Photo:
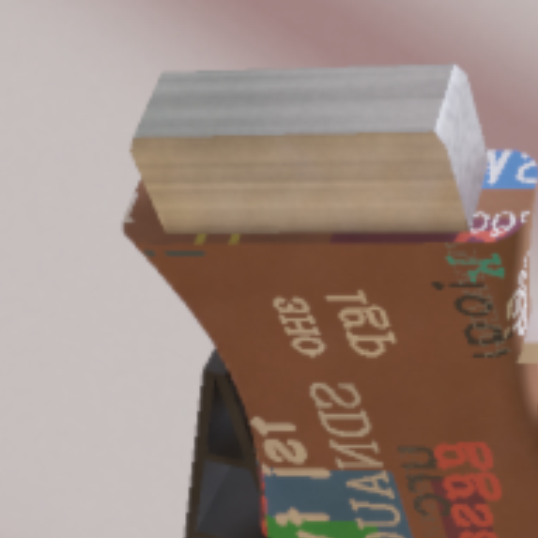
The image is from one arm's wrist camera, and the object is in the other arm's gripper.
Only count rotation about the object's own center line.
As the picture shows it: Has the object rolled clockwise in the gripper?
no
